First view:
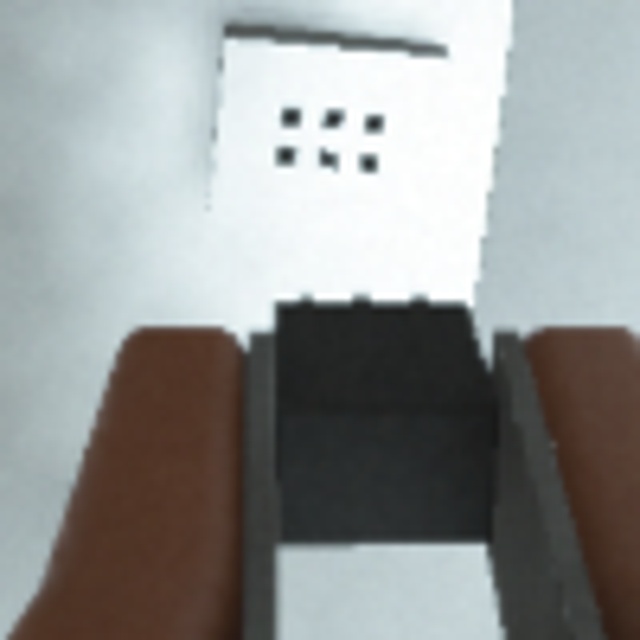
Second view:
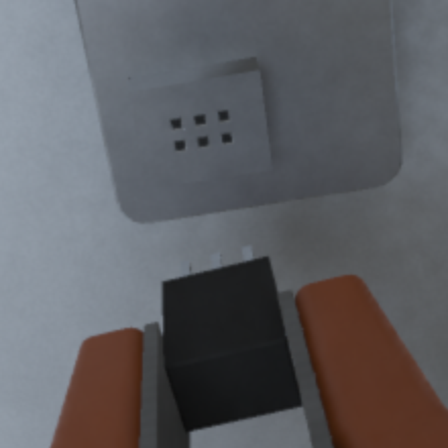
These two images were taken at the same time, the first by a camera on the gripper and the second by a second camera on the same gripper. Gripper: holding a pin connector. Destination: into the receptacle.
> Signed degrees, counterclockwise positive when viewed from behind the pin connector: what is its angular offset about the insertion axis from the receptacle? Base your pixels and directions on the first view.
+6
